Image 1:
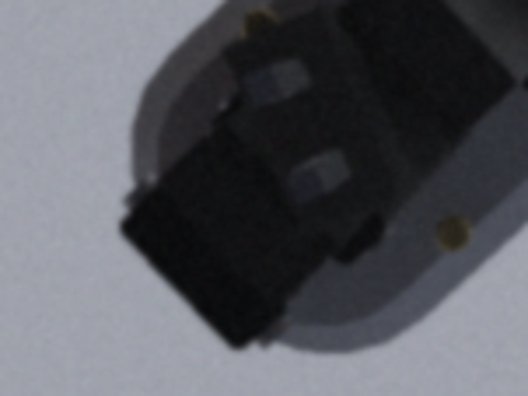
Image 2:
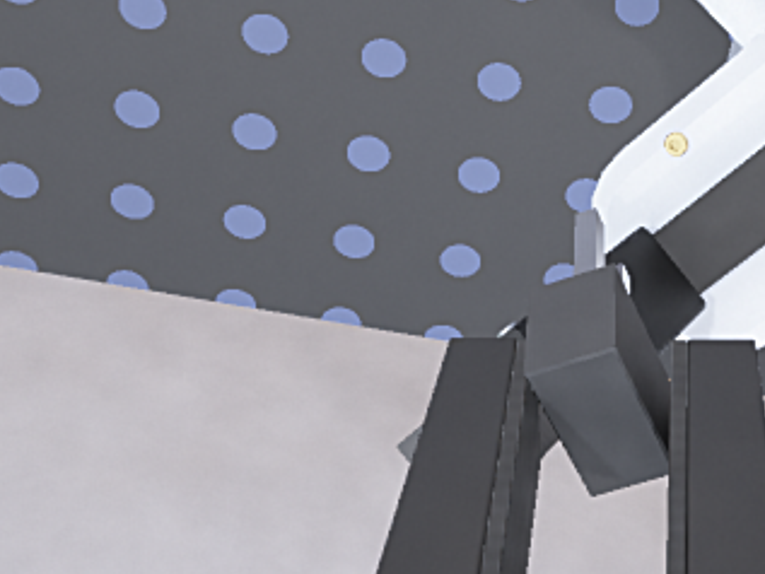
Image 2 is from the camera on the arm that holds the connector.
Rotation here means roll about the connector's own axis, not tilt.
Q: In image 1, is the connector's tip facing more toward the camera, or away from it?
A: Toward

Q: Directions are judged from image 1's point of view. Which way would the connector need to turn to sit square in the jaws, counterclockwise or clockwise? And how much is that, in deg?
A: Counterclockwise, 19°

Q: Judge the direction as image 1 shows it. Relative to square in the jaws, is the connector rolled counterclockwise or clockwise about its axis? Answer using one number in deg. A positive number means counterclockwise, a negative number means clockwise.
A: -19

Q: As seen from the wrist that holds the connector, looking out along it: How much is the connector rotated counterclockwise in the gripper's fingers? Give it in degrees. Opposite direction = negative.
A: 19
